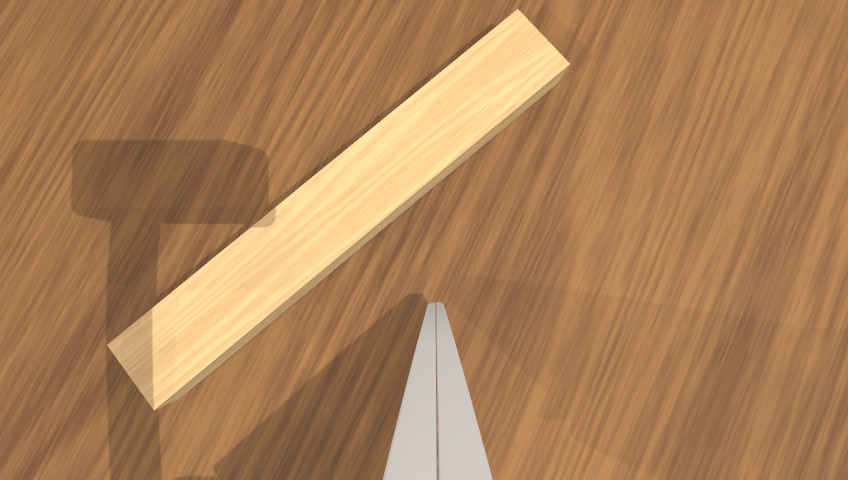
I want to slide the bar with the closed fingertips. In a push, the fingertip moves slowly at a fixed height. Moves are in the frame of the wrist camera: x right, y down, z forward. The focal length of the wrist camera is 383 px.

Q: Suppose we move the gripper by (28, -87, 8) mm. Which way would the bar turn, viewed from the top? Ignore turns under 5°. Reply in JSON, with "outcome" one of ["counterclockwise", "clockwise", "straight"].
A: {"outcome": "counterclockwise"}
